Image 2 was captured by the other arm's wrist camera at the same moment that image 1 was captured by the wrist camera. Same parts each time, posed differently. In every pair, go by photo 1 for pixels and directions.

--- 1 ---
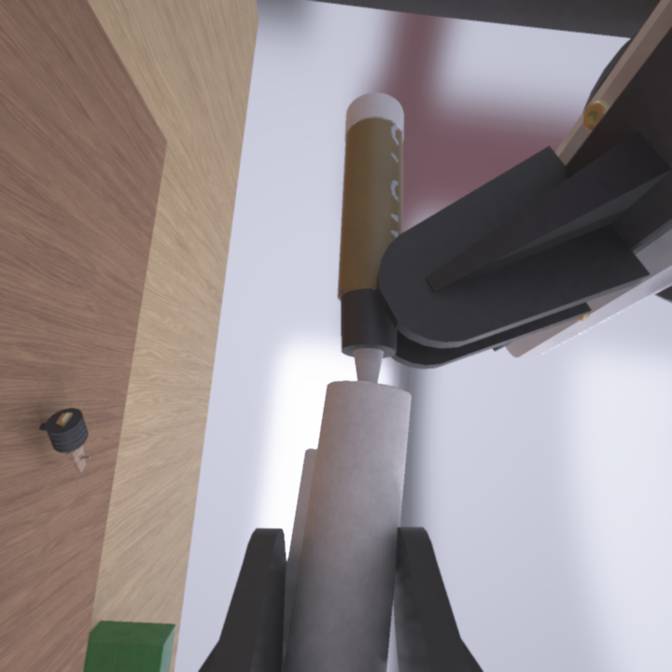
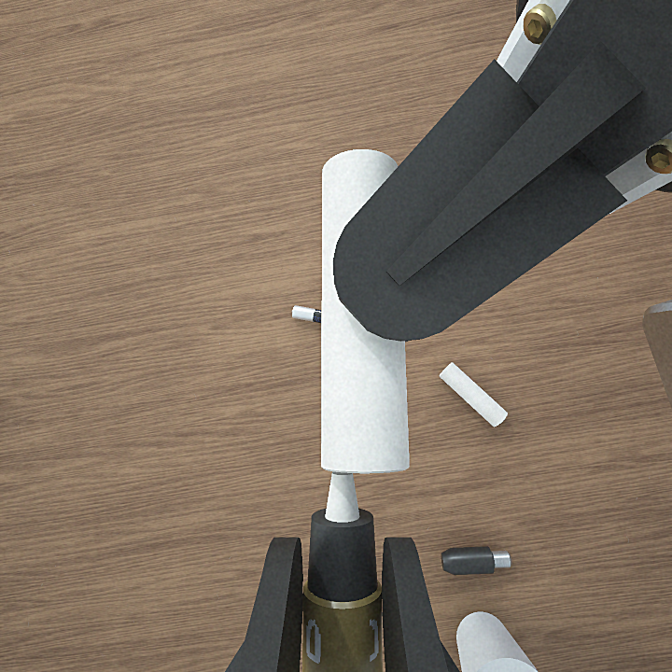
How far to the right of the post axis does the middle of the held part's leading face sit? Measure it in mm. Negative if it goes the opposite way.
0.2
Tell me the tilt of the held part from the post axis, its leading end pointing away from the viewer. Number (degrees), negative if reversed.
0
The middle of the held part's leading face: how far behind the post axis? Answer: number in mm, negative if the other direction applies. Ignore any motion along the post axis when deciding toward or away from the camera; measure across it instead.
-3.8
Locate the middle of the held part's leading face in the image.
(368, 389)
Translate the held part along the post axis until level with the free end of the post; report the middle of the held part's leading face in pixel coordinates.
(368, 385)
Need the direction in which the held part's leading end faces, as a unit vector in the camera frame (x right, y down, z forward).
[0.14, -0.94, 0.30]

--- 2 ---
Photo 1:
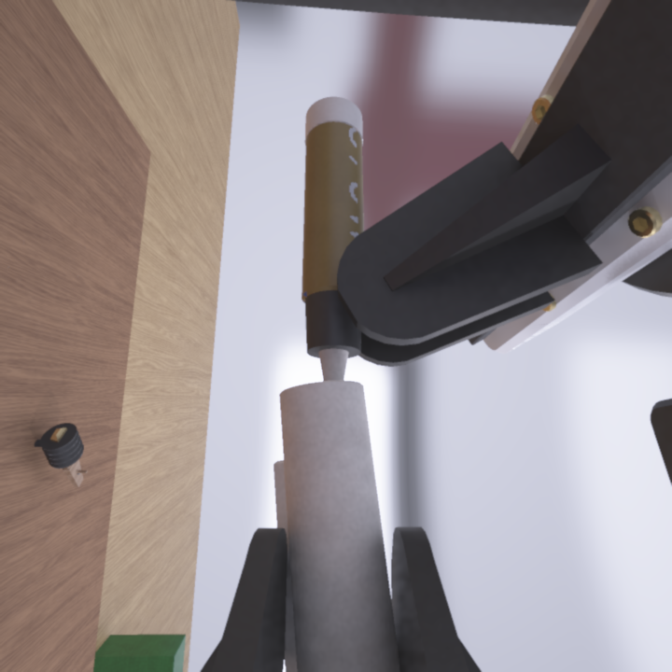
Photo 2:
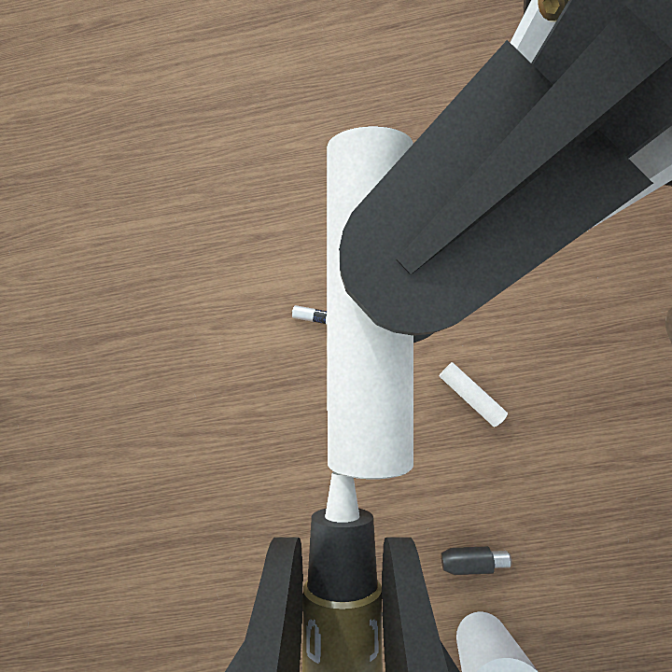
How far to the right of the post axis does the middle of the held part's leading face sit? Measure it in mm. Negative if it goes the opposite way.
-2.1
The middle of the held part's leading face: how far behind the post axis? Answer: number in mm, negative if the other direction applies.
-4.7
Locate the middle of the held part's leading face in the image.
(321, 389)
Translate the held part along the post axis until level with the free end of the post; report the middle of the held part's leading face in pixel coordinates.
(321, 384)
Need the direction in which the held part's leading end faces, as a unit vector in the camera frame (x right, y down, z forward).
[-0.11, -0.95, 0.30]

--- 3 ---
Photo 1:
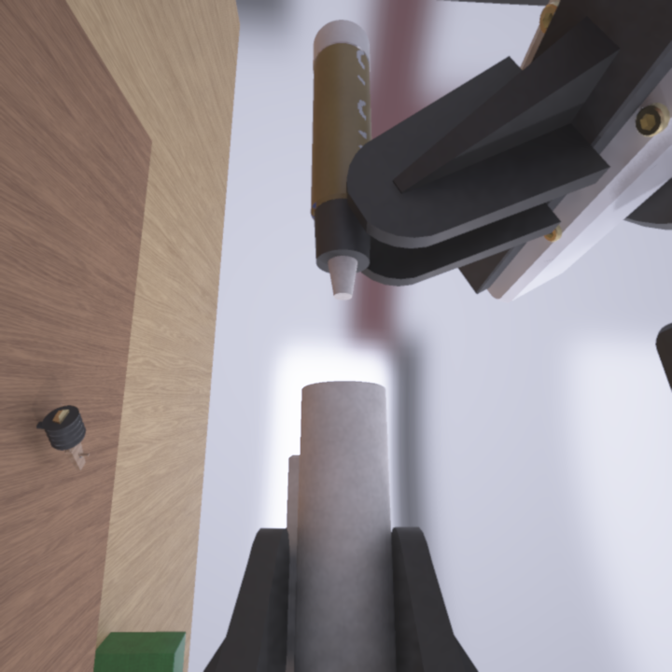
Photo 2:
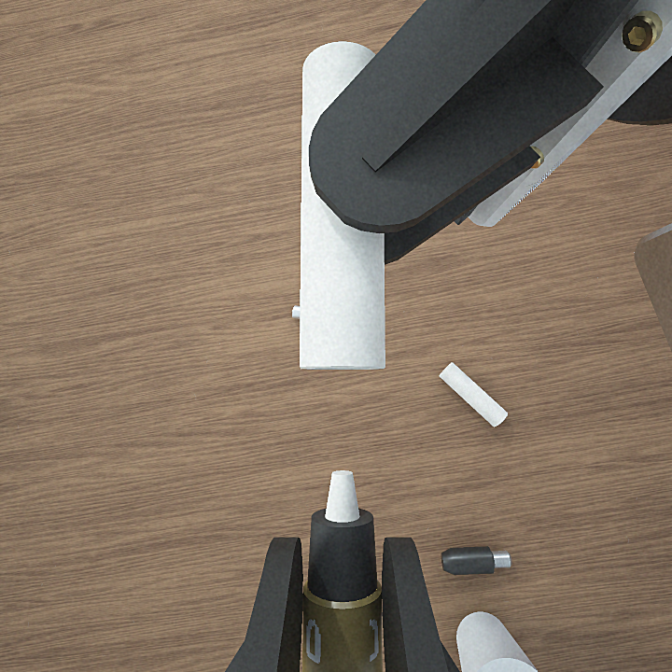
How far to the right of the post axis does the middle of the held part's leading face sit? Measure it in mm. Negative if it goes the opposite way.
0.0
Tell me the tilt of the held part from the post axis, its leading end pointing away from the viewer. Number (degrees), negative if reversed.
0
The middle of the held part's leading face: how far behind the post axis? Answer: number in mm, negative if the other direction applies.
0.0
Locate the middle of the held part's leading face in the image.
(343, 388)
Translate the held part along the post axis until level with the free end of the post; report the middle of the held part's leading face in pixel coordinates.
(342, 296)
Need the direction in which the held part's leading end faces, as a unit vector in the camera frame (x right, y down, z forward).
[-0.01, -0.95, 0.31]

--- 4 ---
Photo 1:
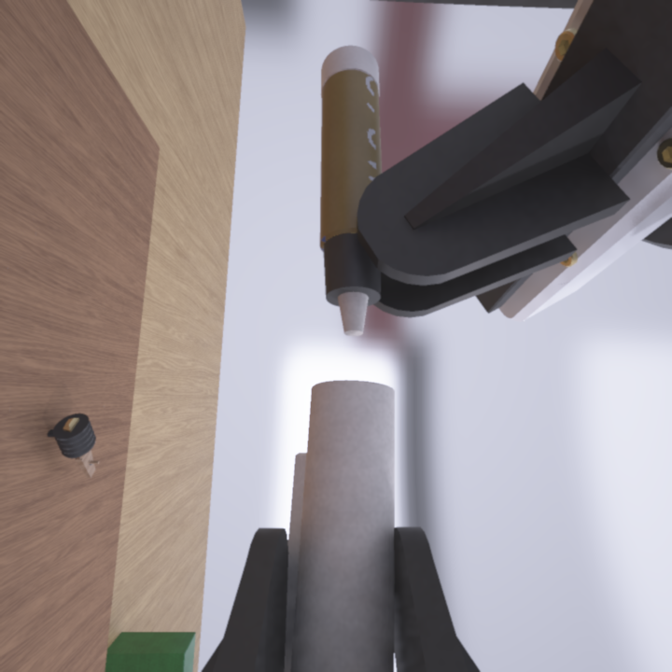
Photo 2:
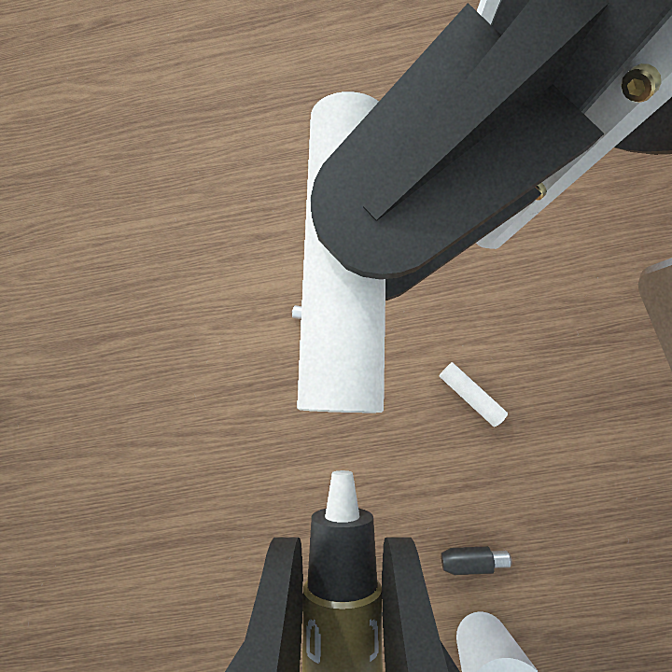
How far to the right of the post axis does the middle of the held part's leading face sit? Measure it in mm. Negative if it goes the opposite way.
-0.3
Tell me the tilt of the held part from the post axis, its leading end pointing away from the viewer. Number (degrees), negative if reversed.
2
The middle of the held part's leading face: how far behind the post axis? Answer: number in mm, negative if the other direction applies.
0.3
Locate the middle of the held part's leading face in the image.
(352, 389)
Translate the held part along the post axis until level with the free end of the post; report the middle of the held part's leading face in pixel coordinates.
(352, 334)
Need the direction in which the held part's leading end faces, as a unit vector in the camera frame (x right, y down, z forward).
[0.04, -0.94, 0.34]
